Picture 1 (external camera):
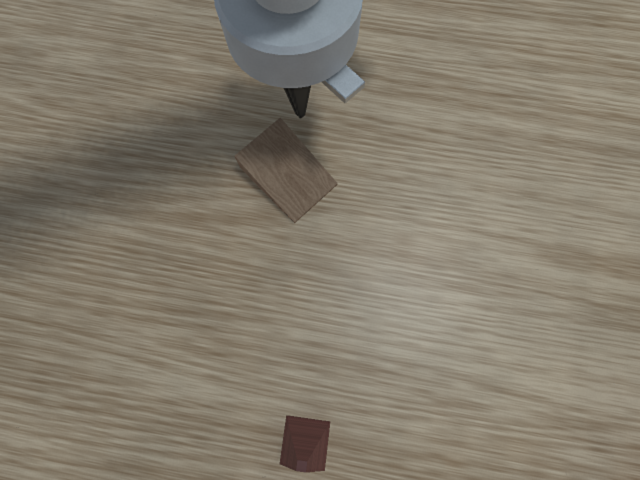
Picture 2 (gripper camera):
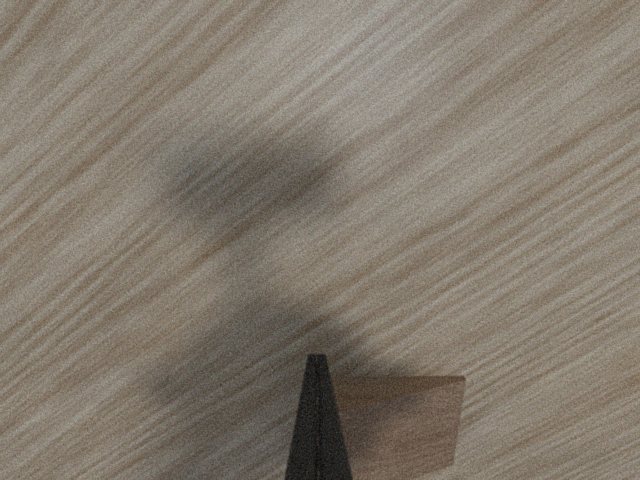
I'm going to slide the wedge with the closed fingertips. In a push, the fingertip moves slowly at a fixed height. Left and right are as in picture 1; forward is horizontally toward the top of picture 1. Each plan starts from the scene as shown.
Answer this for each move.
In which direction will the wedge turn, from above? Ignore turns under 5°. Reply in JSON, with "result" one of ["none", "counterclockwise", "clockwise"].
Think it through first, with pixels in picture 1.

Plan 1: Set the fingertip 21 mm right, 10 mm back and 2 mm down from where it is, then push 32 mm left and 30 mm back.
Center of mass: (280, 165)
Path: (324, 126) to (287, 159)
The line of the push goes through the center of mass.
That leaves almost no lever to turn it.
Answer: {"result": "none"}

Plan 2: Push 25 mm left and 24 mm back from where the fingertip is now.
Center of mass: (280, 165)
Path: (300, 114) to (270, 140)
Looking along the push, its line passes 22 mm right of the center of mass.
Pushing on the right turns it counterclockwise.
Answer: {"result": "counterclockwise"}

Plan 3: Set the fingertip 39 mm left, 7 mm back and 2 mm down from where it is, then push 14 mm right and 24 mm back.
Center of mass: (280, 165)
Path: (255, 123) to (270, 149)
The line of the push goes through the center of mass.
That leaves almost no lever to turn it.
Answer: {"result": "none"}

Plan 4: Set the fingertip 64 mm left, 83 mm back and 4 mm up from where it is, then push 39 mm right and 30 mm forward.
Center of mass: (280, 165)
Path: (219, 204) to (268, 169)
The line of the push goes through the center of mass.
That leaves almost no lever to turn it.
Answer: {"result": "none"}

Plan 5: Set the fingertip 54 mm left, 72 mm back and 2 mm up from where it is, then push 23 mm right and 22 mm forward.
Center of mass: (280, 165)
Path: (233, 192) to (262, 166)
Looking along the push, its line passes 7 mm left of the center of mass.
Pushing on the left turns it clockwise.
Answer: {"result": "clockwise"}
